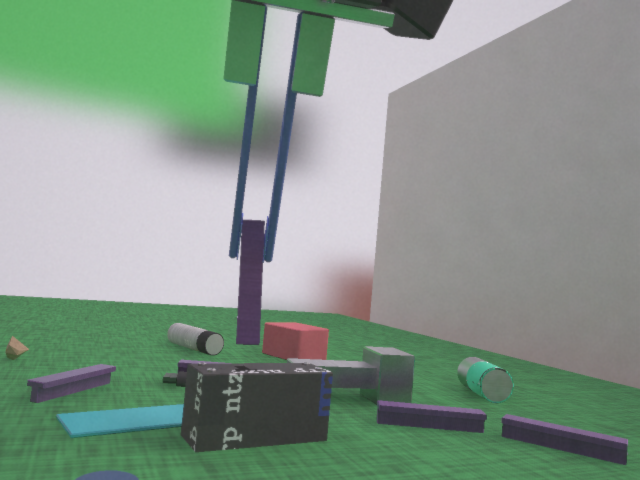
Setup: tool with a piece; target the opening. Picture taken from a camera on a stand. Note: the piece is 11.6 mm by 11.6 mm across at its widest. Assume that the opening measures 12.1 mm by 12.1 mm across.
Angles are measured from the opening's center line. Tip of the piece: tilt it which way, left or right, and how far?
3° to the left

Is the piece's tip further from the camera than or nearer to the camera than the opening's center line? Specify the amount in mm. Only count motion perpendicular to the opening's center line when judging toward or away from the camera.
Unclear from this view: probably between 2 mm nearer and 9 mm further. A closer look or another angle would help.

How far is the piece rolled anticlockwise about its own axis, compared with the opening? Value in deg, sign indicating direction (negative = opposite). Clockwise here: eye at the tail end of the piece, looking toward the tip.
-20
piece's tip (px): (247, 344)
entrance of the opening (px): (243, 368)
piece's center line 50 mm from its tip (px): (251, 246)
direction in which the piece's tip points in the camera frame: [-0.03, 0.99, -0.16]
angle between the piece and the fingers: 30°
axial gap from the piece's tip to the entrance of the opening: 11 mm
